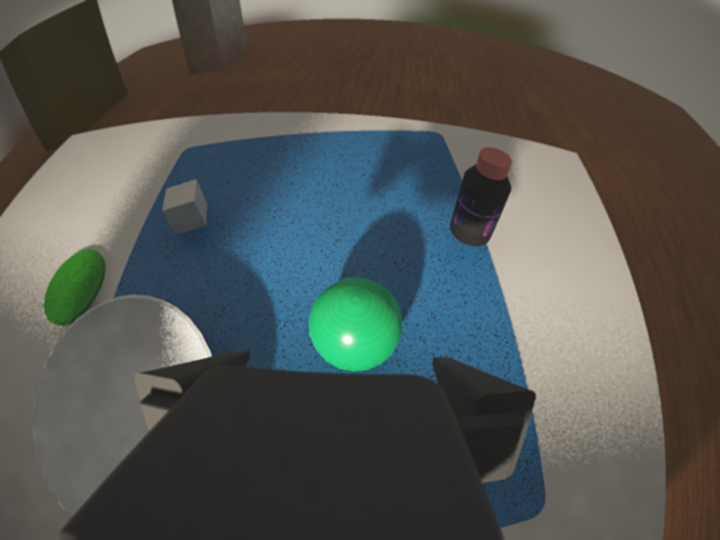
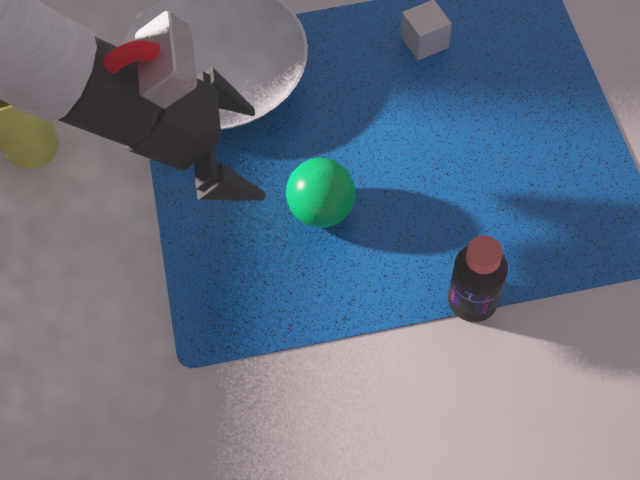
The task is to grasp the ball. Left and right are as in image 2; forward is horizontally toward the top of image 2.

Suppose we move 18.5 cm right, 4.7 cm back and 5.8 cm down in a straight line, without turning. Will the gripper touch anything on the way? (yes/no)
yes
